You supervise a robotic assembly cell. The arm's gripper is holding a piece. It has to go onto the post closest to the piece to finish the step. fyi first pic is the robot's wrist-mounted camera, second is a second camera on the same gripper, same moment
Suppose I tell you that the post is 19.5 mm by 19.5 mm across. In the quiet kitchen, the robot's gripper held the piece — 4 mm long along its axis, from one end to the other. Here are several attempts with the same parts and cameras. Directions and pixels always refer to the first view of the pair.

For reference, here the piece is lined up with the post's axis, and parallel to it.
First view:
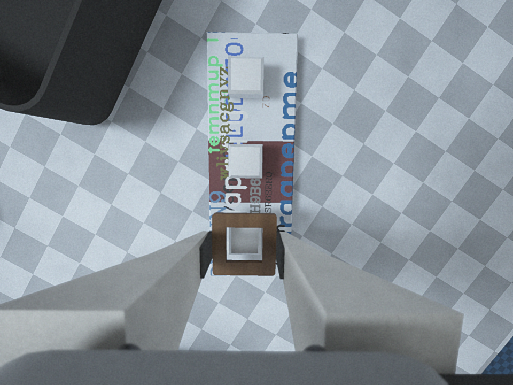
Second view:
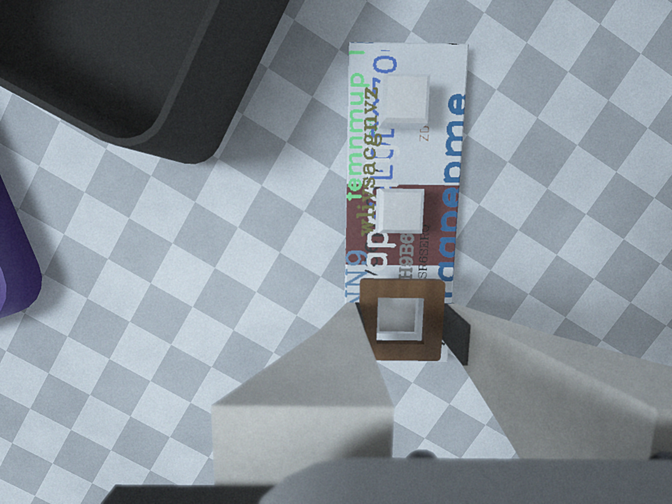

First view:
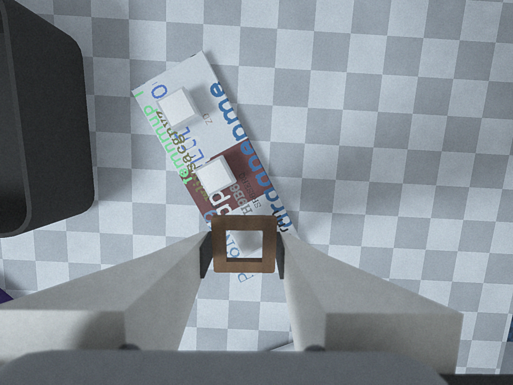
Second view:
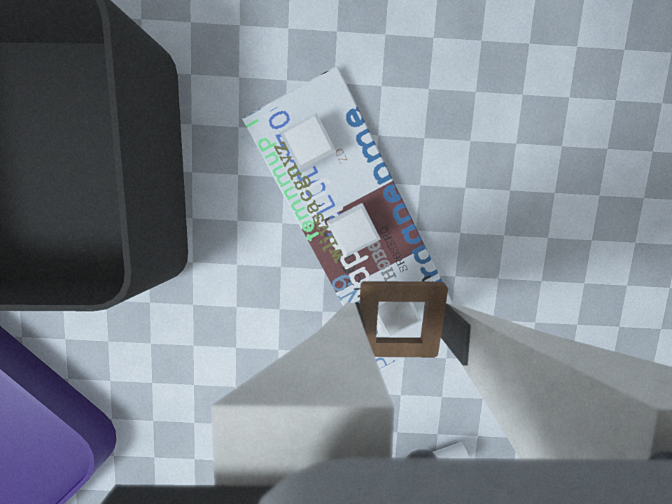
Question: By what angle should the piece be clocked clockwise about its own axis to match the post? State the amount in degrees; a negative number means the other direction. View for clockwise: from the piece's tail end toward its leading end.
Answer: -28
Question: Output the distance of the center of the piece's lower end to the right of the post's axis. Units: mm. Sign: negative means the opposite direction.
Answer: -2.7
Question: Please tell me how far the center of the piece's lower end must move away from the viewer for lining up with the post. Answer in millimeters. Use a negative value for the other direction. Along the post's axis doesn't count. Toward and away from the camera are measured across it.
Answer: 4.4
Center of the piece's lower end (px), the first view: [244, 242]
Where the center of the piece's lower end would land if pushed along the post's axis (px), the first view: [245, 233]

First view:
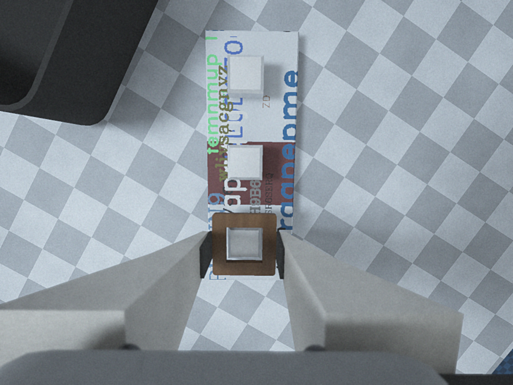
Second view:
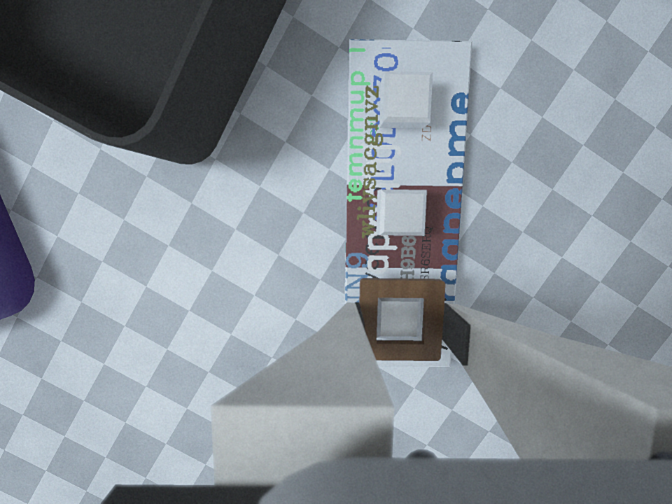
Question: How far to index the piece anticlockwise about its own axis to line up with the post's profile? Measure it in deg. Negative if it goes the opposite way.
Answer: 0
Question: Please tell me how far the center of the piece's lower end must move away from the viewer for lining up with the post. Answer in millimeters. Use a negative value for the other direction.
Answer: 0.6
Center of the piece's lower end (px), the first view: [244, 242]
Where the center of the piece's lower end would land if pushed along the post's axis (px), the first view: [244, 242]

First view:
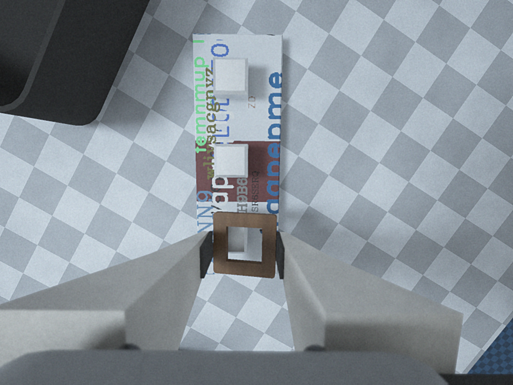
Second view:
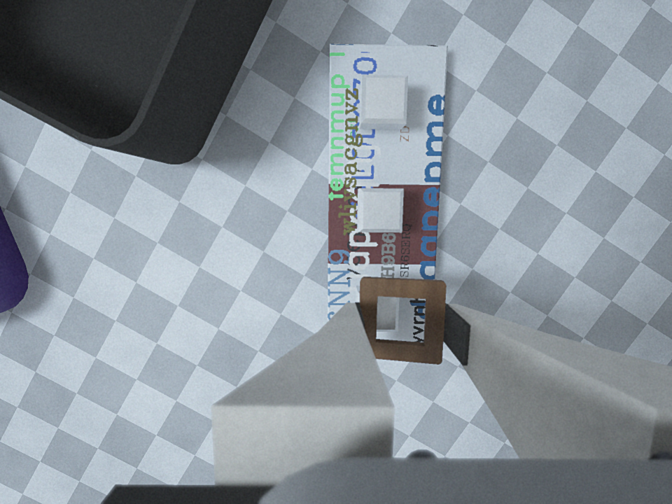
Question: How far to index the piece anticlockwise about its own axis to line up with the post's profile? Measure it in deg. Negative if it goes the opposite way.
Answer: 0
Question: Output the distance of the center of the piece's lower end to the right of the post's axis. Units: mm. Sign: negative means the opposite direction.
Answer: 8.9
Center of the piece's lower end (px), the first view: [245, 242]
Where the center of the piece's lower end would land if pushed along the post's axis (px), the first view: [245, 239]
